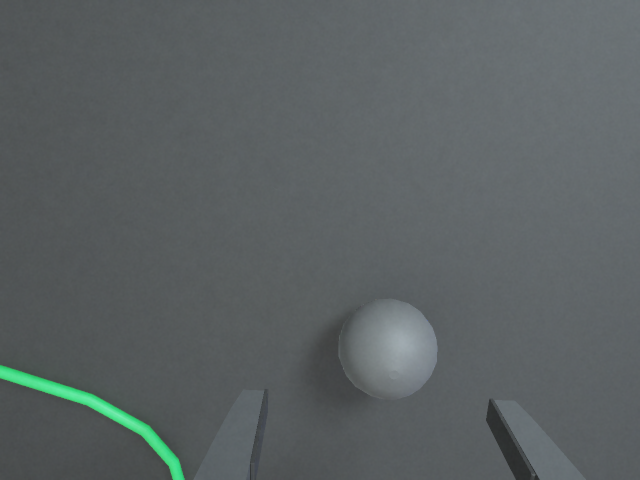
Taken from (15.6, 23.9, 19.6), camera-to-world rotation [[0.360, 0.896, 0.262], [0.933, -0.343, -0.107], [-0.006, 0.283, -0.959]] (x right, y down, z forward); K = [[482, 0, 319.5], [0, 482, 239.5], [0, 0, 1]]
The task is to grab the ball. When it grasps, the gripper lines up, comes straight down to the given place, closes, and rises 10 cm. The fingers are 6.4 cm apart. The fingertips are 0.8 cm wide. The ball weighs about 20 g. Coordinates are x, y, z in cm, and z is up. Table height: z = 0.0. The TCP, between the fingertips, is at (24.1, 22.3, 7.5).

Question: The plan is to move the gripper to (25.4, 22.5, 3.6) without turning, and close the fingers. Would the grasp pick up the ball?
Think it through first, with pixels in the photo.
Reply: Open fingertips: (297, 362) and (467, 369)
Their height above the table: 3.6 cm
Way in: clear.
The fingers overlap it by 0.4 cm from their tips.
They meet a corner or a slope.
That's too steep for friction to hold.
Answer: No.

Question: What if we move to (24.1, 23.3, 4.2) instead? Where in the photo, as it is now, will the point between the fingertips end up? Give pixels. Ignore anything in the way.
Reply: (393, 339)

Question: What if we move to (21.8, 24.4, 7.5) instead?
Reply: (423, 312)
